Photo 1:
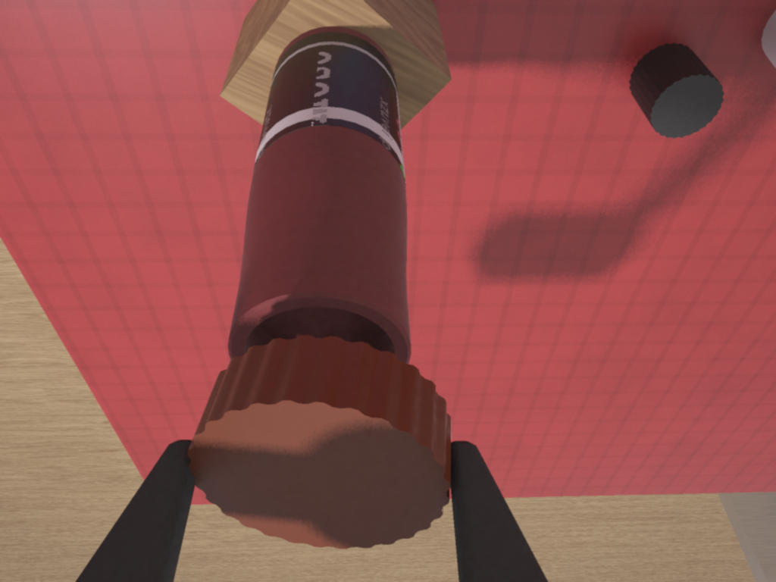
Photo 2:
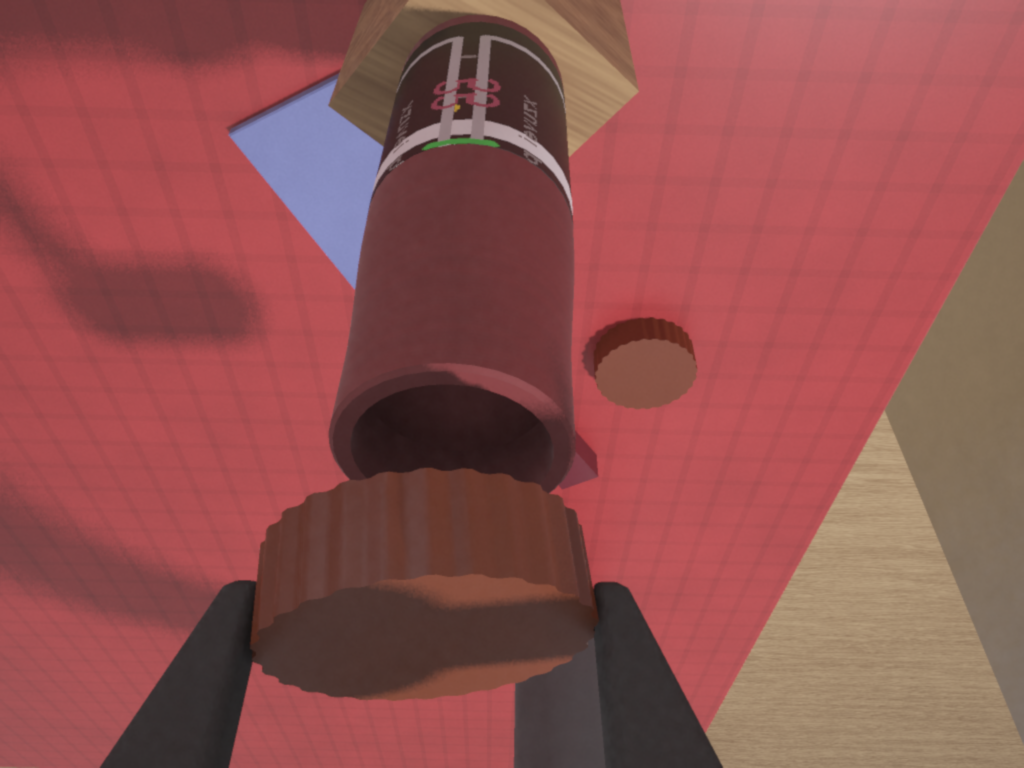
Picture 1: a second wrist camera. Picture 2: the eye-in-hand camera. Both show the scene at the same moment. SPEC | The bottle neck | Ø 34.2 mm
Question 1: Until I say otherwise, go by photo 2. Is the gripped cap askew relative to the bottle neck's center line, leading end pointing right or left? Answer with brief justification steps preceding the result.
Leading end at [425, 552]
10 mm back along its center line: [428, 629]
If it were straight, that would be at [417, 626]
The difference has a component of 11.0 px right
At about 8.45 px/mm, that's 11.0 / 8.45 = 1.3 mm
Its rear end leans asin(1.3 / 10) = 7° that way, so its leading end points left
Final answer: left
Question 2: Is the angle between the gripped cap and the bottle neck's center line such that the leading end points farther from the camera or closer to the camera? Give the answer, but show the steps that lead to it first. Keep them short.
Leading end at [425, 552]
10 mm back along its center line: [428, 629]
If it were straight, that would be at [417, 626]
The difference has a component of 3.3 px farther from the camera
At about 3.87 px/mm, that's 3.3 / 3.87 = 0.9 mm
Its rear end leans asin(0.9 / 10) = 5° that way, so its leading end points closer to the camera
Final answer: closer
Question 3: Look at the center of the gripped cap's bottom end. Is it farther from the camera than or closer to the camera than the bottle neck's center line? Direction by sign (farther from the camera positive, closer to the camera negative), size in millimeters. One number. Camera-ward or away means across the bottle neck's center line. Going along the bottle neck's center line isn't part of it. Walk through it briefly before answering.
Photo 2: leading end at [425, 552], bottle neck at [452, 453]
Photo 1: leading end at [331, 420], bottle neck at [320, 357]
Let g be the gap along the axis, d the offset away from photo 2's camera, and s the offset to the right in photo 2
s ≈ -2.3 mm
In photo 2 it looks 12.7 mm out along the axis: 0.79 g + 0.62 d + 0.01 s = 12.7
In photo 1 it looks 10.5 mm out along the axis: 0.8 g - 0.61 d = 10.5
Solving: g = 14.6 mm, d = 1.9 mm
Final answer: 1.9
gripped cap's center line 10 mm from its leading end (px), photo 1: [320, 472]
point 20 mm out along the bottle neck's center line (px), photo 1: [315, 454]
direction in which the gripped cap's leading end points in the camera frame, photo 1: [0.09, -0.65, 0.76]
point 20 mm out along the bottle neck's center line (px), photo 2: [441, 584]
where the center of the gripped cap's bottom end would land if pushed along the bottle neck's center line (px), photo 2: [434, 460]
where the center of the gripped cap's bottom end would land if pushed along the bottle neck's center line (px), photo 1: [333, 351]
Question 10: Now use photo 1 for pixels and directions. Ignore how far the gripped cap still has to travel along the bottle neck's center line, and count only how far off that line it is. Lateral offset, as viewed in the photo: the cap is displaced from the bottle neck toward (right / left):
Right
